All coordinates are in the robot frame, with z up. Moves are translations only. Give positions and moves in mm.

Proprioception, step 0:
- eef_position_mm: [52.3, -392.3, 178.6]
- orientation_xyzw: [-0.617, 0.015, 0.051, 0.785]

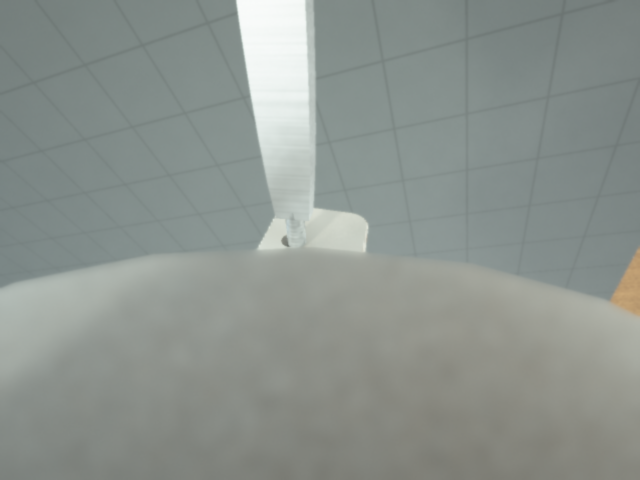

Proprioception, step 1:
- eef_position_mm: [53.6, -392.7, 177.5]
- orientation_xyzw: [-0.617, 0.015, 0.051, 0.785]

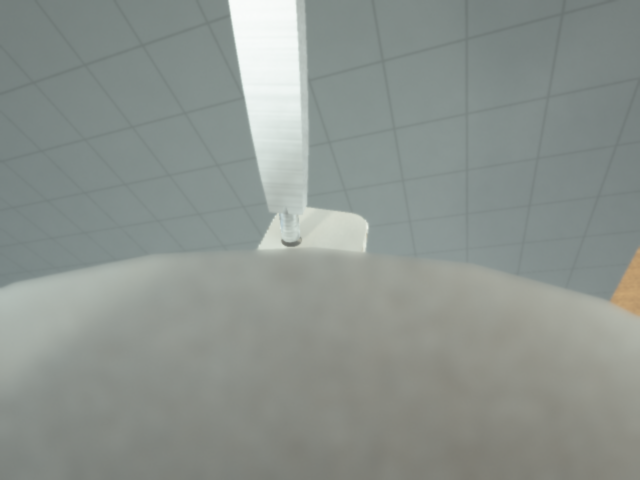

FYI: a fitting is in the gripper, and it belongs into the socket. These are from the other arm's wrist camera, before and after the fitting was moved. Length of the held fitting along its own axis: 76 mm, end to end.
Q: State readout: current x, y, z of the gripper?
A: [53.6, -392.7, 177.5]
